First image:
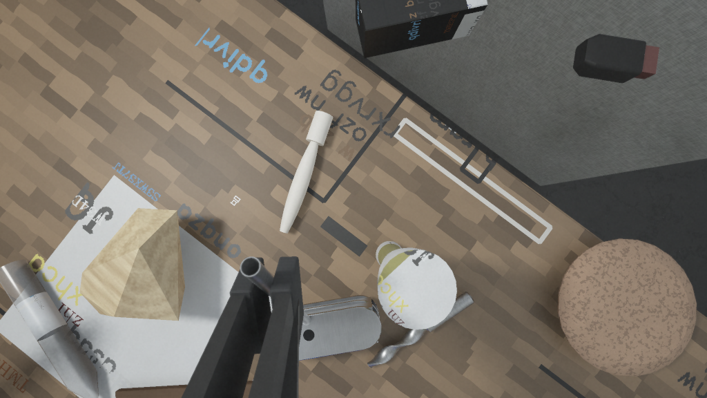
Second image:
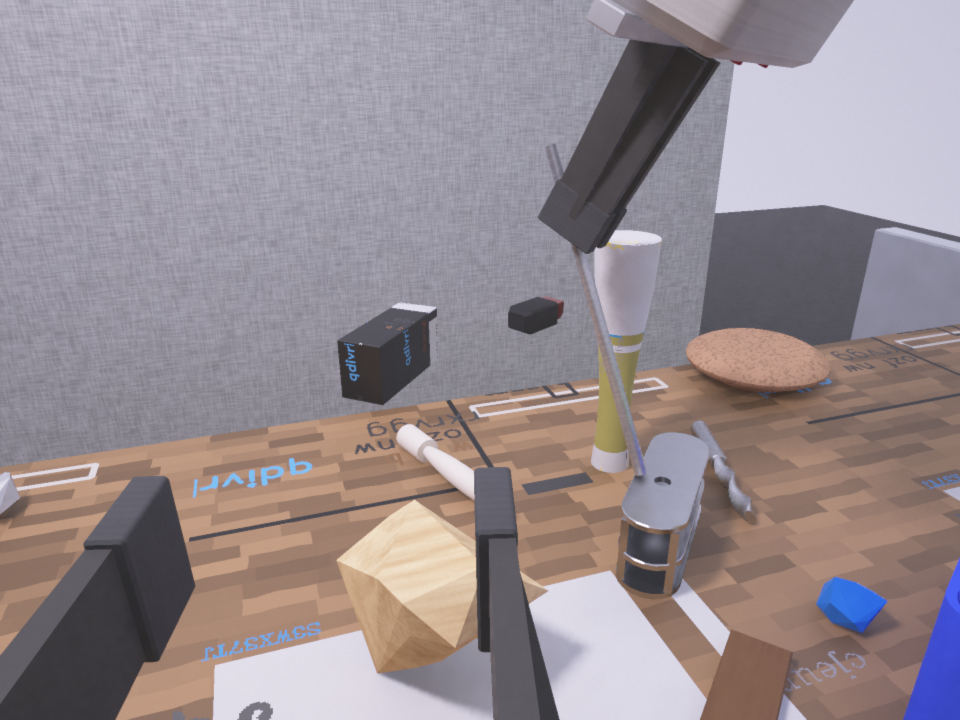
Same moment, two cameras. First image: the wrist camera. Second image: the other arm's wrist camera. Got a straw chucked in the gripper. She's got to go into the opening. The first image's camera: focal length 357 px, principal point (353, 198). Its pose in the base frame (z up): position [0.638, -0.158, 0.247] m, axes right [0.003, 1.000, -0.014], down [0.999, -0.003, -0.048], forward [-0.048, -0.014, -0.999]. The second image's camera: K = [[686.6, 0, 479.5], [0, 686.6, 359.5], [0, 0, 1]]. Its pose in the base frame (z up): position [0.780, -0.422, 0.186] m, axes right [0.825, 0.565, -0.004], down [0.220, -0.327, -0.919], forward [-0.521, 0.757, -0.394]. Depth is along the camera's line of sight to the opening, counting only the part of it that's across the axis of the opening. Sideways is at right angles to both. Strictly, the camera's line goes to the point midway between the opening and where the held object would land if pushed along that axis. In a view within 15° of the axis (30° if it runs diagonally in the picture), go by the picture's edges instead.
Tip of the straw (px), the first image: (306, 320)
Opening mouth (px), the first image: (308, 335)
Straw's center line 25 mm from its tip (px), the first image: (301, 315)
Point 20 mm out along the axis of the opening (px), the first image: (303, 347)
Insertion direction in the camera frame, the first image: [0.01, 0.05, 1.00]
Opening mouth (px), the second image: (662, 481)
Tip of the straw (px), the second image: (641, 473)
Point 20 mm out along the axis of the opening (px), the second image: (667, 437)
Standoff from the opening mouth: 1.3 mm
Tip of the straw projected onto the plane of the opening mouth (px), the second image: (640, 475)
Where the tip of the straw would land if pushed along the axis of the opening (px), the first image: (307, 320)
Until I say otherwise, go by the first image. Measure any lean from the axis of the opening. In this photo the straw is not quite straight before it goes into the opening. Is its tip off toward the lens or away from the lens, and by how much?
Away from the lens, 20°
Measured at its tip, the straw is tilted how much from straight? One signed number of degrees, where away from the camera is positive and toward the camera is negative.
+20°
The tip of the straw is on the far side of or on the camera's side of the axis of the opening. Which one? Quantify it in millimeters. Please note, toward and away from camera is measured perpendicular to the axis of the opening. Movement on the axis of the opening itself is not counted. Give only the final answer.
7.5 mm to the camera's side
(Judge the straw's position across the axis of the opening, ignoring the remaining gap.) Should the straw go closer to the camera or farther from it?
Farther
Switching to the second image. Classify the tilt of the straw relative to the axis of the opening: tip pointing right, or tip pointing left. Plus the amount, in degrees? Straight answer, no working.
20° right
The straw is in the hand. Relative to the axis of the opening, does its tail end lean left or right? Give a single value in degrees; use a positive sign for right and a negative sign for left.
-20
